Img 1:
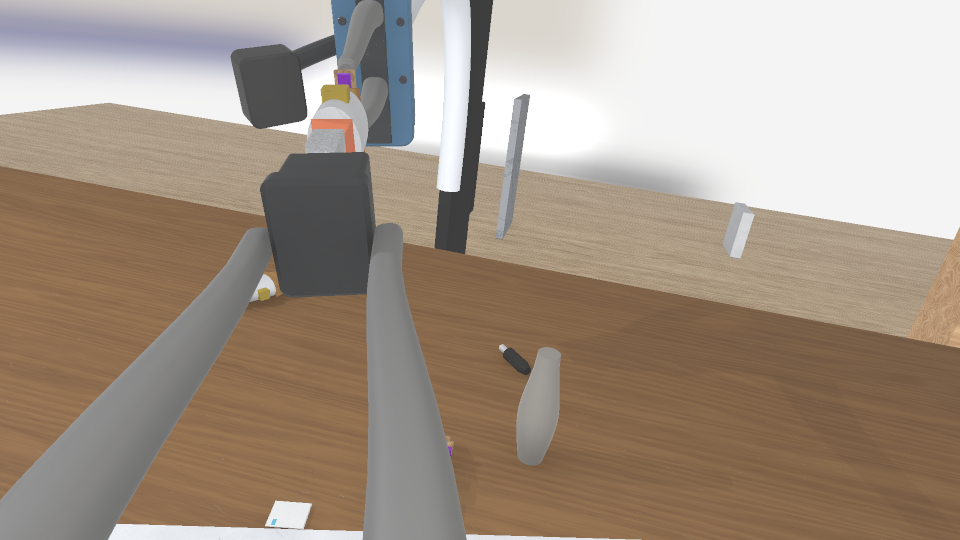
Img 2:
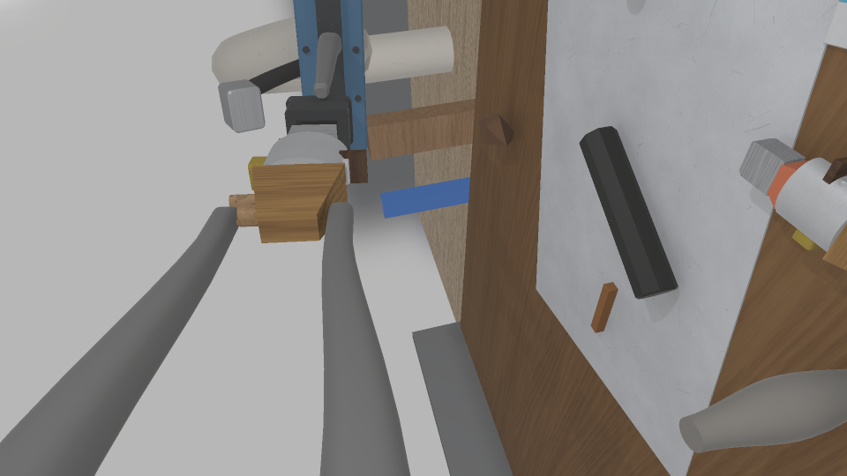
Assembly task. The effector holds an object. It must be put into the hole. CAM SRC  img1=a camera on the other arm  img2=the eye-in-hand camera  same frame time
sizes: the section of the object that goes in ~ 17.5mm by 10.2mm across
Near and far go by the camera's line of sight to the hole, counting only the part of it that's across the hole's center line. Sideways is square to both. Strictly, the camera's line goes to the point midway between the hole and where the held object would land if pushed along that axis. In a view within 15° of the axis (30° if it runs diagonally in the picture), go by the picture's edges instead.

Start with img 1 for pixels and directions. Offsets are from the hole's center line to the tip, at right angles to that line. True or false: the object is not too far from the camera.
False
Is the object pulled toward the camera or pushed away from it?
pushed
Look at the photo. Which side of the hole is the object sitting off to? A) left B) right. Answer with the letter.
A
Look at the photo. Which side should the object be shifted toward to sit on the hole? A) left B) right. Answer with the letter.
B
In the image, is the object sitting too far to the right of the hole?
No
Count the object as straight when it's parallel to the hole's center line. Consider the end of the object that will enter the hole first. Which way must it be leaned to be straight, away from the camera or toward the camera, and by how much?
Toward the camera, 2°
